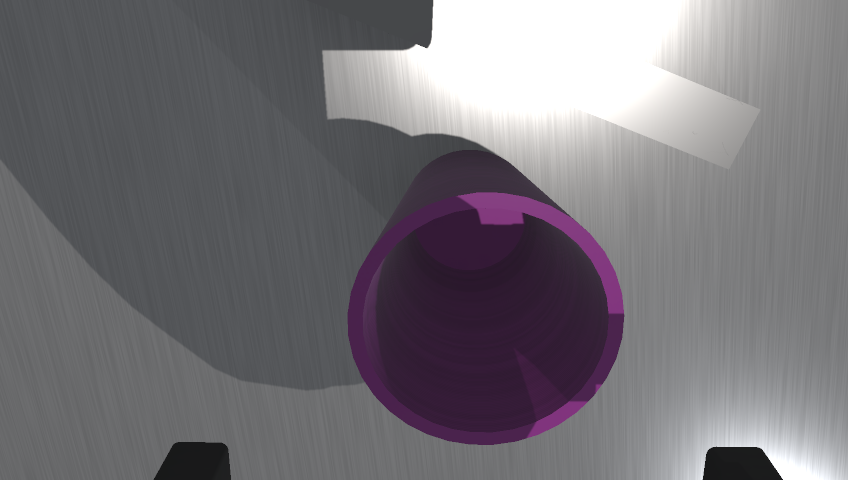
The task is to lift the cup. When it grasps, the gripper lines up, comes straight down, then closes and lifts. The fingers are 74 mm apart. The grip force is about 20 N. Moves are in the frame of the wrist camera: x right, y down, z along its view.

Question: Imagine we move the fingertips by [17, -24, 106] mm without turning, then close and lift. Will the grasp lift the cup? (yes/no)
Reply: no

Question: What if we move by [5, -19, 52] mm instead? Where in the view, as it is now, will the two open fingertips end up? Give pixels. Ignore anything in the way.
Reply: [309, 317] and [640, 319]

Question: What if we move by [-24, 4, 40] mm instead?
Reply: [166, 432] and [520, 435]
